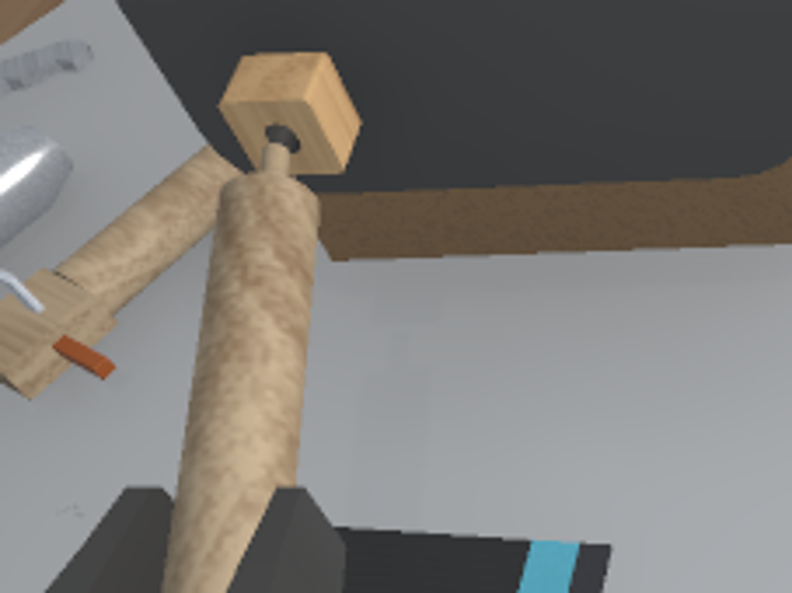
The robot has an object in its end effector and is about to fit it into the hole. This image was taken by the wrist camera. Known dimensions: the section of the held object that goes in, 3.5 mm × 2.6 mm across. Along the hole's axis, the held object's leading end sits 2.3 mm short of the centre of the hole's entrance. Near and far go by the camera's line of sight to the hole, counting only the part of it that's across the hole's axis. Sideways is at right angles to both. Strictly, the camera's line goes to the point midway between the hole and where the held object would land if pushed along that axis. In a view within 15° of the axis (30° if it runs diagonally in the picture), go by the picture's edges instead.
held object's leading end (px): [276, 153]
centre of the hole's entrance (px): [283, 139]
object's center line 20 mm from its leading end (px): [258, 308]
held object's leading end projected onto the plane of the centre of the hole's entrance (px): [282, 139]

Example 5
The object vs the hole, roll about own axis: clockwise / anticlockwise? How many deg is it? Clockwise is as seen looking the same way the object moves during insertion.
Unclear from this view: probably between 38 degrees clockwise and 0 degrees. I'd look again from closer, or from another side.

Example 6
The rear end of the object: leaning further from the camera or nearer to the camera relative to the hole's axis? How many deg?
1 degree further

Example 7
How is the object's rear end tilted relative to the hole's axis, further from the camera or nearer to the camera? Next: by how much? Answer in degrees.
1 degree further

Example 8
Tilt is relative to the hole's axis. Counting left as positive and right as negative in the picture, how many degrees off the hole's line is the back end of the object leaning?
-11°

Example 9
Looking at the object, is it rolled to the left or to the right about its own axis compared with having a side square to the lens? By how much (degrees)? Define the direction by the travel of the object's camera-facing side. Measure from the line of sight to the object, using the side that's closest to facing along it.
Unclear from this view: somewhere between 35 degrees left and 3 degrees right. A closer look or another angle would help.
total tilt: 11 degrees
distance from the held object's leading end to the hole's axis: 0.0 cm
